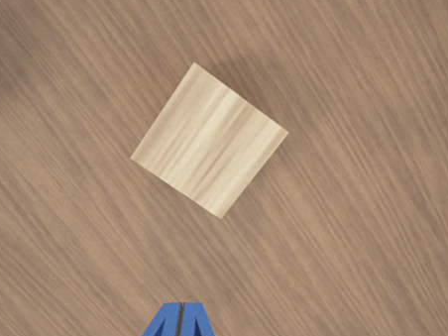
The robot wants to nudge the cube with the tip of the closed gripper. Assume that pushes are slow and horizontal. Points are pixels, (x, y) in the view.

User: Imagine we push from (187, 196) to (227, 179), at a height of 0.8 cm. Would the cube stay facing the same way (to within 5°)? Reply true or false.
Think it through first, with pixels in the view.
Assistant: In the view, it goes mostly right.
The center of mass is at (209, 136). Projected to the push's height, it's at (209, 131).
The push's line passes below the center of mass.
Pushing right, below the center of mass, turns it counterclockwise.
Answer: false
